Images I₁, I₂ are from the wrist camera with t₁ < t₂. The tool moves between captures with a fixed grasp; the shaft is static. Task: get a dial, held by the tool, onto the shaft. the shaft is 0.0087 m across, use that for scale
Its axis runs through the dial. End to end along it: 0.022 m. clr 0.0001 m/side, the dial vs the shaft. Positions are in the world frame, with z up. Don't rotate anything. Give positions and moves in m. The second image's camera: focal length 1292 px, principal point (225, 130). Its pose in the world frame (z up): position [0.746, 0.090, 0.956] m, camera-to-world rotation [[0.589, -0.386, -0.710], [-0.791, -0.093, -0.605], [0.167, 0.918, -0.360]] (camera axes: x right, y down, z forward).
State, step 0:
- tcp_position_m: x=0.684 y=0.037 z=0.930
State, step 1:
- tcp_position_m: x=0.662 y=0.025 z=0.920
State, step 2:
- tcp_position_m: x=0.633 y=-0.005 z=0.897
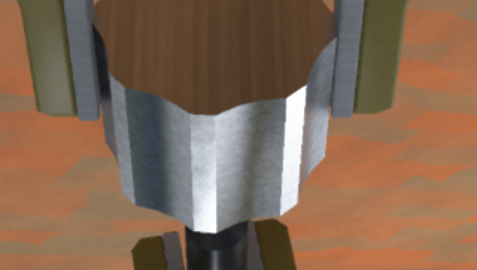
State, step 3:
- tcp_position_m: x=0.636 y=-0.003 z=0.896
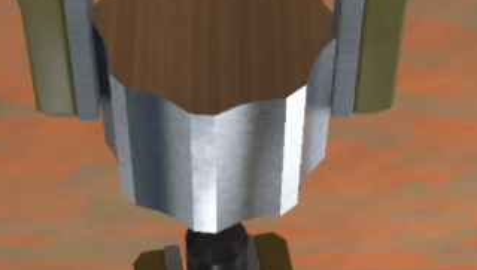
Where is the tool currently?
x=0.636 y=-0.003 z=0.896
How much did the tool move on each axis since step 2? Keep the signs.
x=0.003 y=0.002 z=-0.001
